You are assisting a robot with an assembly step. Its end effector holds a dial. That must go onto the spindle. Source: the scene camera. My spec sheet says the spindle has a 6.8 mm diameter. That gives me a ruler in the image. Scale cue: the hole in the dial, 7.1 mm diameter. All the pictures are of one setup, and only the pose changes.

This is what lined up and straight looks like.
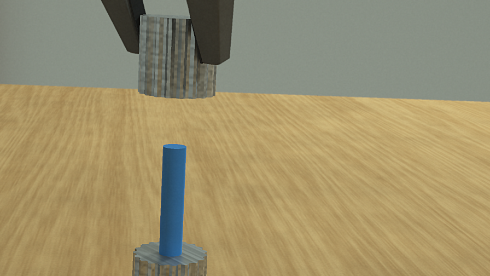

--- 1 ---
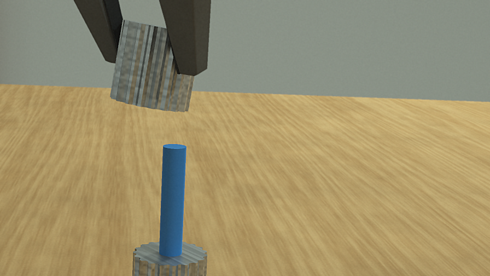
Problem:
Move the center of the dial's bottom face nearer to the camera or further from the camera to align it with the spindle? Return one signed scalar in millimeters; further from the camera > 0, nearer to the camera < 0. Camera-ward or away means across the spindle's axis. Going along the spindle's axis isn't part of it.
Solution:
5
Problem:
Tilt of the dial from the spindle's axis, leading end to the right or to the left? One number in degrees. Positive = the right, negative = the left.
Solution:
-8
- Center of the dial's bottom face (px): (149, 103)
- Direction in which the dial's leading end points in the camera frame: [-0.19, 0.97, 0.13]

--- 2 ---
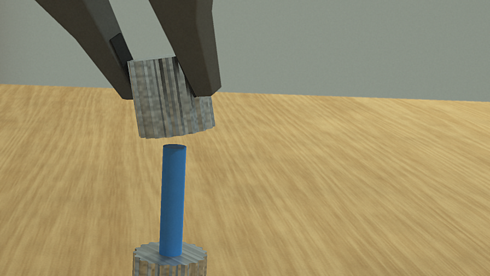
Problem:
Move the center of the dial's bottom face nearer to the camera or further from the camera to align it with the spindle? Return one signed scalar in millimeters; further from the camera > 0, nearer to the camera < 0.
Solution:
1
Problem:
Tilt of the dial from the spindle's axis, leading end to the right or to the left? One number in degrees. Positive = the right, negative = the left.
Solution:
11
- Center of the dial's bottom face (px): (177, 130)
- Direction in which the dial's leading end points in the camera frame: [0.13, 0.98, 0.16]

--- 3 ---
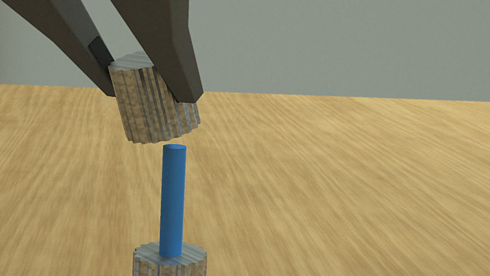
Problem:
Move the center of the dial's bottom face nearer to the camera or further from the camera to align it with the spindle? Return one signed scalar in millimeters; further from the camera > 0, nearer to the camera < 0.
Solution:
-1
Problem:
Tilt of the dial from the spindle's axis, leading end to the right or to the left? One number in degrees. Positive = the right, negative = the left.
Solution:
15
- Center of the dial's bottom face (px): (163, 128)
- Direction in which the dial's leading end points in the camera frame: [0.19, 0.92, 0.35]

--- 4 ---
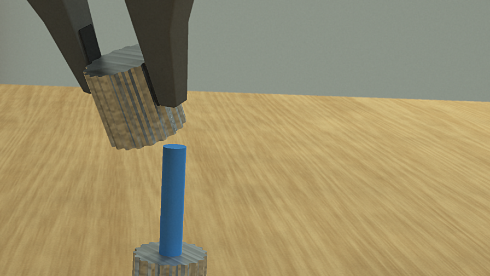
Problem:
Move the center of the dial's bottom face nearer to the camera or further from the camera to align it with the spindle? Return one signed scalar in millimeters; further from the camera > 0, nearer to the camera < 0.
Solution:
8
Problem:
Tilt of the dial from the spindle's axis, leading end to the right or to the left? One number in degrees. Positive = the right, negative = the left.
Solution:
20
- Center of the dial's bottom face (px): (148, 130)
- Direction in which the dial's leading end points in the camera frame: [0.26, 0.87, 0.41]

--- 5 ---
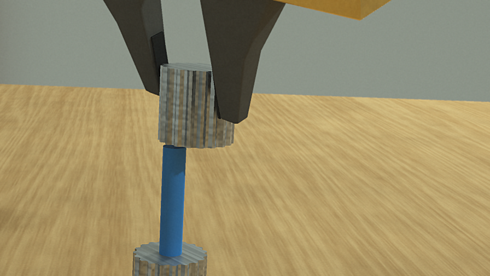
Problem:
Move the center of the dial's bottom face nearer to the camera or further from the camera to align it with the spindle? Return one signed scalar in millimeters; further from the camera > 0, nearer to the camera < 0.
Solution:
-2
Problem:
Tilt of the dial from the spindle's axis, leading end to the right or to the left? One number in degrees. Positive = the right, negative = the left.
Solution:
0
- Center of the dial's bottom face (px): (195, 140)
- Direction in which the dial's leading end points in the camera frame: [-0.06, 0.98, 0.19]

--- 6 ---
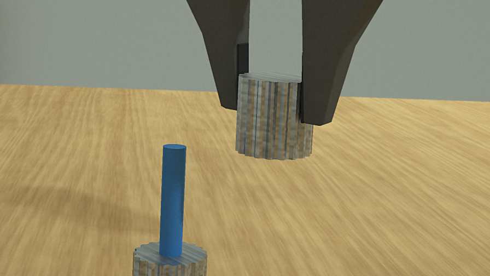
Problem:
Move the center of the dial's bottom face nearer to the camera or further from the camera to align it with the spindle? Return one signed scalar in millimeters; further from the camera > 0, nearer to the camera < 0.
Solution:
1
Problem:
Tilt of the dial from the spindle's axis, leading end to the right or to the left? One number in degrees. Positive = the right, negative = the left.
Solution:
1
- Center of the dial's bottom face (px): (273, 151)
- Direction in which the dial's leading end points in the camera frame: [-0.05, 0.98, 0.21]

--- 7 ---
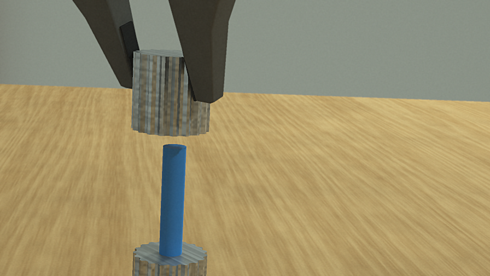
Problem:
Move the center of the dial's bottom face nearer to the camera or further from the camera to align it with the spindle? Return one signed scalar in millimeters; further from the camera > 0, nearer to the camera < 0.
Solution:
3
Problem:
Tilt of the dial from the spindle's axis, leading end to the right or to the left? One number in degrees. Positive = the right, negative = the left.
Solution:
0
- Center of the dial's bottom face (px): (170, 129)
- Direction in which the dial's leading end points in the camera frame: [-0.06, 0.98, 0.19]
